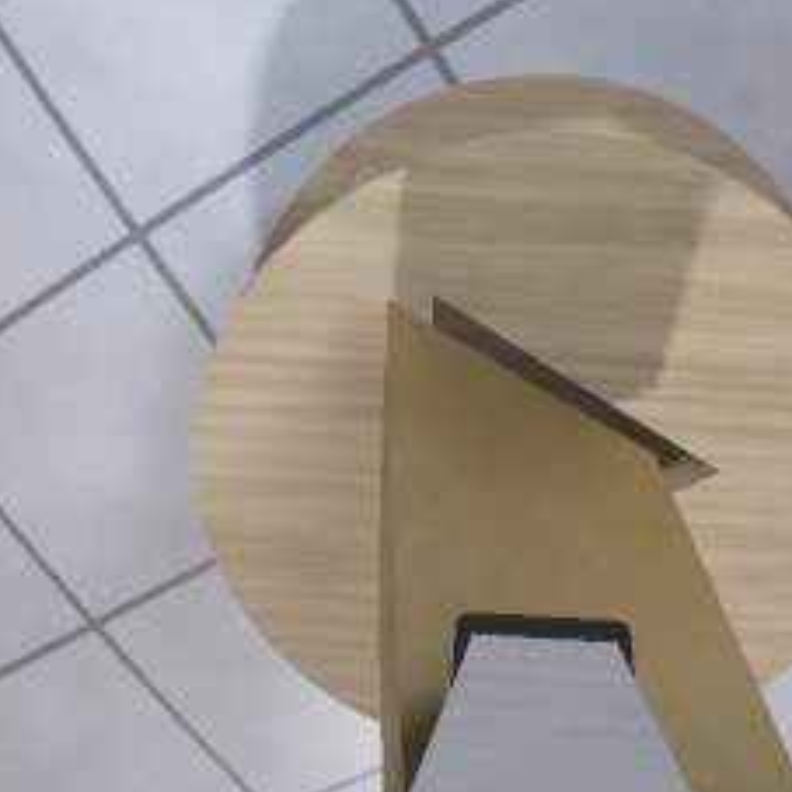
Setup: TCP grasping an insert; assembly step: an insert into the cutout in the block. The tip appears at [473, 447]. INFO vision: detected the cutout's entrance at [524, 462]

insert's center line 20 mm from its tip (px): [485, 523]
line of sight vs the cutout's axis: 29°
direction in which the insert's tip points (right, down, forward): [-0.11, -0.31, 0.95]
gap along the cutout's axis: 8.2 mm
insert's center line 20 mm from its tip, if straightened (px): [470, 527]
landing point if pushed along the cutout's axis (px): [474, 419]

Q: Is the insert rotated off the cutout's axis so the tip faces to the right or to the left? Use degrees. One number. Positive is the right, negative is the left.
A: -5

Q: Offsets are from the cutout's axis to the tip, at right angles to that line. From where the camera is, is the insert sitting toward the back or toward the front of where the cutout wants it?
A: front

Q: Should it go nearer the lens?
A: No

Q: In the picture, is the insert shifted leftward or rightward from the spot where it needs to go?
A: It's shifted leftward.

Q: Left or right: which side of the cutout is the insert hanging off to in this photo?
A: left
